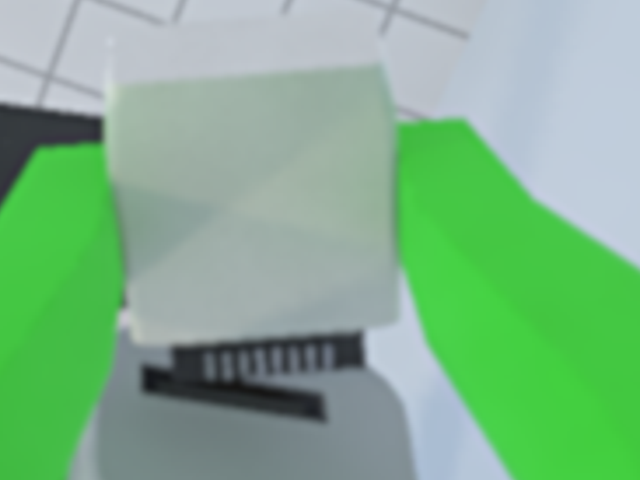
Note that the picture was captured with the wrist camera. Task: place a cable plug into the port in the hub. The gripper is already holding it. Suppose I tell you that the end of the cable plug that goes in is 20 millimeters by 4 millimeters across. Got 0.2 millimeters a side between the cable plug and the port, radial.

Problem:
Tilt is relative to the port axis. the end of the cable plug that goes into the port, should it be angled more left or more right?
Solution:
left
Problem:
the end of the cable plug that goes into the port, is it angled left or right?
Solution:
right
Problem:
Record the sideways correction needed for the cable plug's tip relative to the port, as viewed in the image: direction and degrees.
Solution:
Left, 18°
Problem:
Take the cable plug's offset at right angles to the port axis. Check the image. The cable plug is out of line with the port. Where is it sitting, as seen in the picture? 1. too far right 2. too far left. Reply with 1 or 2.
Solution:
1
